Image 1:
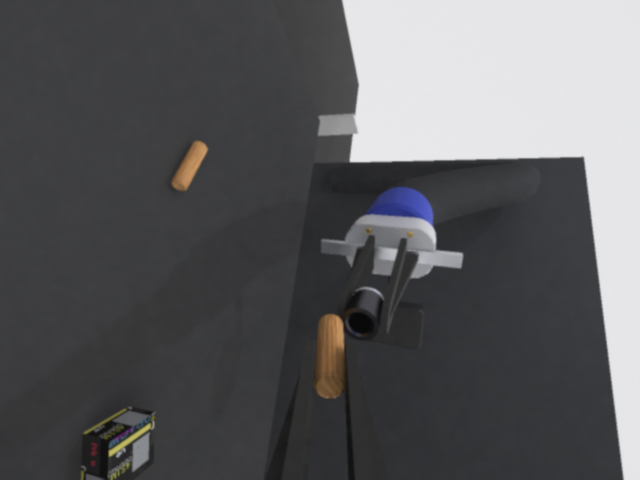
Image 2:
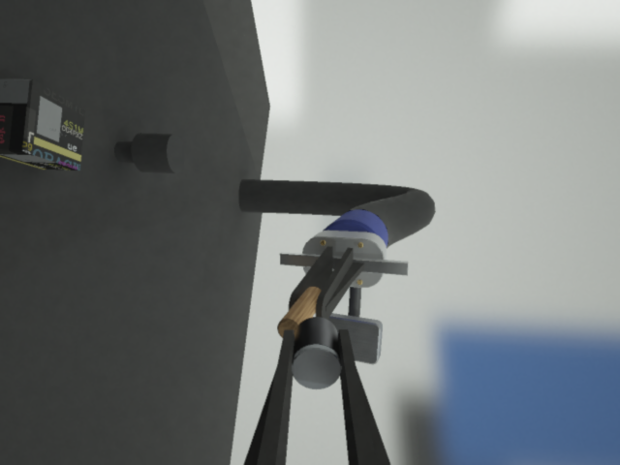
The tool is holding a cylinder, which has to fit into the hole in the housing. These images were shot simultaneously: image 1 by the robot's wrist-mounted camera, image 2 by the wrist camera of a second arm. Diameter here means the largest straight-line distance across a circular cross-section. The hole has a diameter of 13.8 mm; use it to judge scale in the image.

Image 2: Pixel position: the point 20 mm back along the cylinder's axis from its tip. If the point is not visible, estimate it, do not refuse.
(300, 314)
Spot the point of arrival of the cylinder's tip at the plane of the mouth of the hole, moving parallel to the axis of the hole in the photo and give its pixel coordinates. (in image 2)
(286, 339)
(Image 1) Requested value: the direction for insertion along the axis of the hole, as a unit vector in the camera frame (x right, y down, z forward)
[0.32, -0.34, 0.88]
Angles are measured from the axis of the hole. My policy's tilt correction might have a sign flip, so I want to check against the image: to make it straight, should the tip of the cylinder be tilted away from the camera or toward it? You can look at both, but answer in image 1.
The tip should be tilted toward the camera.
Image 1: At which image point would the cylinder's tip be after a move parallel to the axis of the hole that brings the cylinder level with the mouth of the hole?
(334, 316)
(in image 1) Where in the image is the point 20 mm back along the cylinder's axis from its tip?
(330, 345)
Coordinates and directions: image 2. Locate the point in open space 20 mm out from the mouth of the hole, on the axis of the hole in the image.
(316, 314)
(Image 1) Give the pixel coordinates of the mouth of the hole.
(359, 324)
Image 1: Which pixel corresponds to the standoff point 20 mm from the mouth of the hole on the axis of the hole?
(351, 347)
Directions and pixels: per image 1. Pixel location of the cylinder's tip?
(330, 323)
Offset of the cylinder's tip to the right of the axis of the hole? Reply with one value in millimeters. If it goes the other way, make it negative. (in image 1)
-14.4
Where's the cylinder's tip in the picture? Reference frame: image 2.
(287, 331)
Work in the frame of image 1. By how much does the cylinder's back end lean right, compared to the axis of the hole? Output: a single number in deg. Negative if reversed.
14
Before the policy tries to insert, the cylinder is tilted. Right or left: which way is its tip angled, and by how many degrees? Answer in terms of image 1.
Left, 14 degrees
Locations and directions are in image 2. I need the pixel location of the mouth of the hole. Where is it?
(316, 335)
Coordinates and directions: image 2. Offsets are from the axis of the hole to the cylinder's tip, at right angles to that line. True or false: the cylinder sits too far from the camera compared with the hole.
True
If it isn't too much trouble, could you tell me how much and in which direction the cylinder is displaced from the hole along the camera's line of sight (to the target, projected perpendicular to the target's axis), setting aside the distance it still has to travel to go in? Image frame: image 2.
3.3 mm away from the camera
